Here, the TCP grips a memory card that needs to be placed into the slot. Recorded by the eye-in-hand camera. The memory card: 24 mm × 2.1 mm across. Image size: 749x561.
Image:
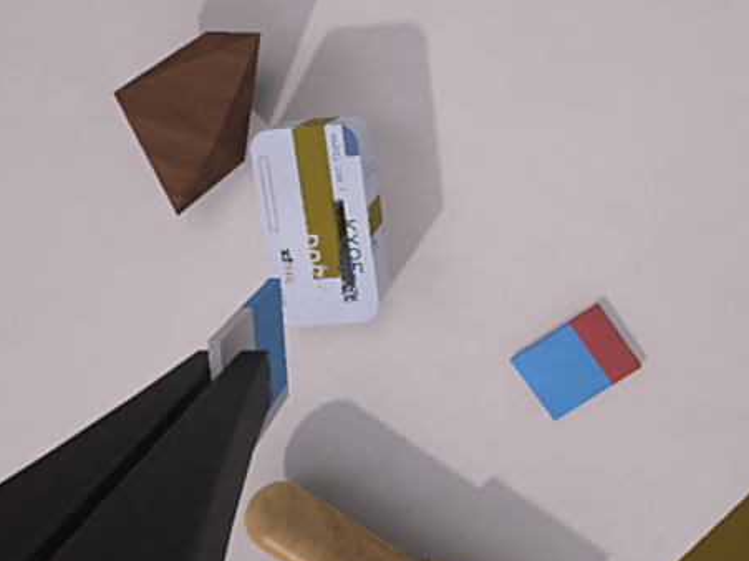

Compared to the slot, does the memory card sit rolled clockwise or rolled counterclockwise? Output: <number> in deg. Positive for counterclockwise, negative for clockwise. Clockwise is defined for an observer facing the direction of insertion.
-5
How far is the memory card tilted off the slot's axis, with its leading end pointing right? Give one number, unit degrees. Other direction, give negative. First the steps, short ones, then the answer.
Leading end at (279, 337)
10 mm back along its center line: (263, 357)
If it were straight, that would be at (263, 357)
The difference has a component of 0.2 px right
At about 5.52 px/mm, that's 0.2 / 5.52 = 0.0 mm
Its rear end leans asin(0.0 / 10) = 0° that way
Final answer: 0
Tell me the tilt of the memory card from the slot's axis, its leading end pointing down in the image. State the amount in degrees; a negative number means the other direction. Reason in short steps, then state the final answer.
Leading end at (279, 337)
10 mm back along its center line: (263, 357)
If it were straight, that would be at (263, 357)
The difference has a component of 0.1 px down in the image
At about 5.17 px/mm, that's 0.1 / 5.17 = 0.0 mm
Its rear end leans asin(0.0 / 10) = 0° that way
Final answer: 0
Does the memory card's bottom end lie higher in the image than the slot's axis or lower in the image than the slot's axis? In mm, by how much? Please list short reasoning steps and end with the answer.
Leading end at (279, 337), slot at (344, 244)
Gap along the axis ≈ 69.9 mm
Pushed straight in, it lands at (354, 241)
Its miss has a component of 3.4 px up in the image
Scale that way ≈ 3.55 px/mm
Offset = 3.4 / 3.55 = 1.0 mm
Final answer: 1.0 mm higher
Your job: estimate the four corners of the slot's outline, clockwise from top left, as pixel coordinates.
(333, 201), (342, 200), (354, 287), (345, 287)
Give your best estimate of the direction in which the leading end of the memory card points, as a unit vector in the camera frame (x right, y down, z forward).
[0.00, -0.23, 0.97]
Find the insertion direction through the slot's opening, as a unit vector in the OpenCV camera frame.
[0.00, -0.23, 0.97]
